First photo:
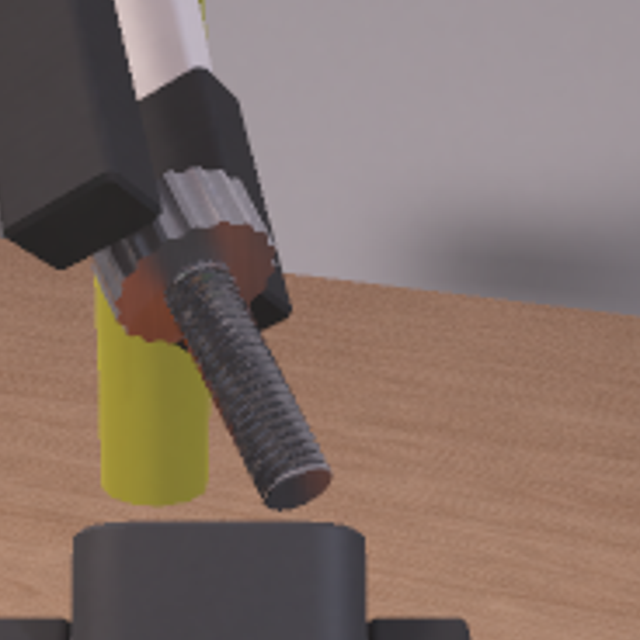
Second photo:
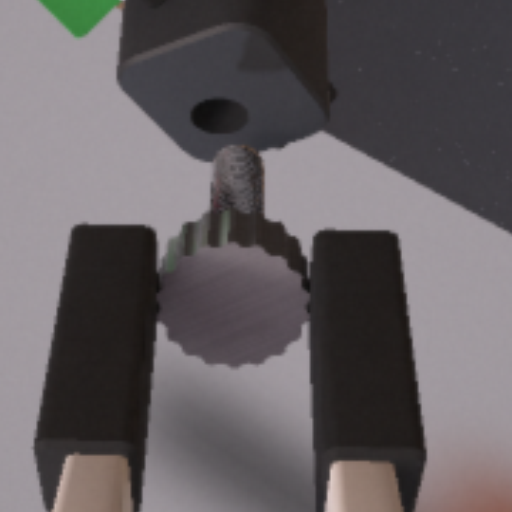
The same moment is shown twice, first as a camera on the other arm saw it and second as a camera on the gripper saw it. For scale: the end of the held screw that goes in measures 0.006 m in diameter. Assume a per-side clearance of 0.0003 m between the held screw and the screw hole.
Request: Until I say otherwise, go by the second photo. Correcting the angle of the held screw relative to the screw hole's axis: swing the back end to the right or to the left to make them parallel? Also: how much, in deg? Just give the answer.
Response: 1° right

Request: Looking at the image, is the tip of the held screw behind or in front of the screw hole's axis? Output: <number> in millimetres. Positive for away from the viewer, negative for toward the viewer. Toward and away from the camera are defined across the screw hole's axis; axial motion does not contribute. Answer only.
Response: 3.4

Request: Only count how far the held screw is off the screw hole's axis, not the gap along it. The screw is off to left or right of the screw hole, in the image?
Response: Right

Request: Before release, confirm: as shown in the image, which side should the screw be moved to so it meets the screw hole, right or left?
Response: Left

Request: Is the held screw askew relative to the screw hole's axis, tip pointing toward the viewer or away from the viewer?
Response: Away

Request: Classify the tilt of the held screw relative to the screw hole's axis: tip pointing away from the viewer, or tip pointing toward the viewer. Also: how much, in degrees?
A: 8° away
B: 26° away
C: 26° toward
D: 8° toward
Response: B
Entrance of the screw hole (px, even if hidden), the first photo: [246, 544]
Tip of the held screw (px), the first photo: [299, 490]
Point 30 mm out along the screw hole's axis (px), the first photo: [244, 180]
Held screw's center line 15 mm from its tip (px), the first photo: [224, 340]
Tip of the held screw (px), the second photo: [238, 166]
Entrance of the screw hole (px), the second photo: [219, 116]
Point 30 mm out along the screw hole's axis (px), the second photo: [211, 360]
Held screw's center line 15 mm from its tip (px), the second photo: [235, 238]
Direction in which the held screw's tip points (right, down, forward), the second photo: [0.03, -0.51, 0.86]
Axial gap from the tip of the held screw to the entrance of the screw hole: 4.3 mm
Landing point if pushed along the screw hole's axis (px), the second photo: [238, 135]
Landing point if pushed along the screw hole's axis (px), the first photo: [300, 545]
